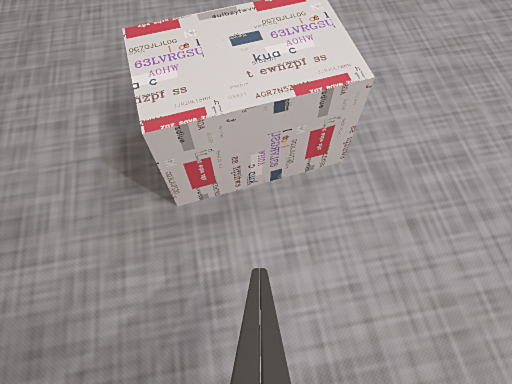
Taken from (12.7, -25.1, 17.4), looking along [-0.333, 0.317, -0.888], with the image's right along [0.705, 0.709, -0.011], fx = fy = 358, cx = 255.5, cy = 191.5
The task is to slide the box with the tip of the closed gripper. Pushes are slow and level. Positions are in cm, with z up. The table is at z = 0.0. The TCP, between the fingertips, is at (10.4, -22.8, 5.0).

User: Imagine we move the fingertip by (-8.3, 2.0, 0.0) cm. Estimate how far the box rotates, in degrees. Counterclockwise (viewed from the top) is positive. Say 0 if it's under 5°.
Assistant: -20
